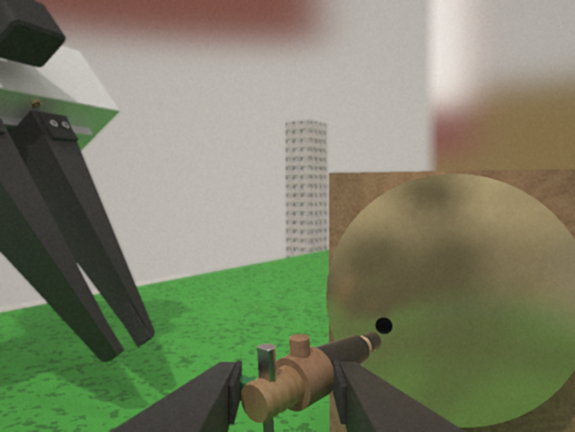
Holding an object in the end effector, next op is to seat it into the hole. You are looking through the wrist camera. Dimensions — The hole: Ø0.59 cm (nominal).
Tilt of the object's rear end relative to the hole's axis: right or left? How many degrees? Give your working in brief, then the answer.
Tip at (373,340)
50 mm back along its center line: (255,402)
If it were straight, that would be at (351,405)
The difference has a component of 101.7 px left
At about 4.46 px/mm, that's 101.7 / 4.46 = 22.8 mm
Its rear end leans asin(22.8 / 50) = 27° that way, so its tip points right
Final answer: Left, 27°
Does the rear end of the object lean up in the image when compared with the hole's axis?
No
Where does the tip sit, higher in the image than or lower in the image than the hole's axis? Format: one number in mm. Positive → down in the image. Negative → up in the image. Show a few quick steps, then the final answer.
Tip at (373,340), hole at (383,325)
Gap along the axis ≈ 20.8 mm
Pushed straight in, it lands at (379,323)
Its miss has a component of 1.7 px up in the image
Scale that way ≈ 2.93 px/mm
Offset = 1.7 / 2.93 = 0.6 mm
Final answer: -0.6
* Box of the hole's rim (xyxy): [375, 317, 392, 334]
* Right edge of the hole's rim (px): (392,326)
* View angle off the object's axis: 38°
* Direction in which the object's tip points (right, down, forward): [0.67, -0.11, 0.74]
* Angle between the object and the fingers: 42°
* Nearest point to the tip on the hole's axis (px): (378,342)
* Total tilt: 28°
